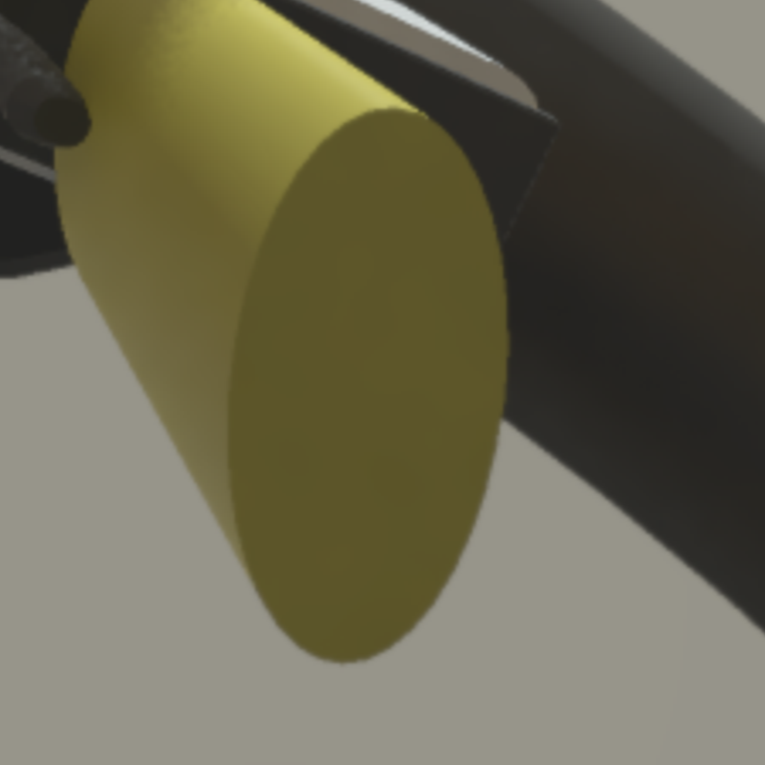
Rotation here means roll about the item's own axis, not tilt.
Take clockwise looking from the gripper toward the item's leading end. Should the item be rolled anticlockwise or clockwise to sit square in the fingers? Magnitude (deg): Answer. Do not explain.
anticlockwise, 21 degrees

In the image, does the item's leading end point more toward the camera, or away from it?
toward
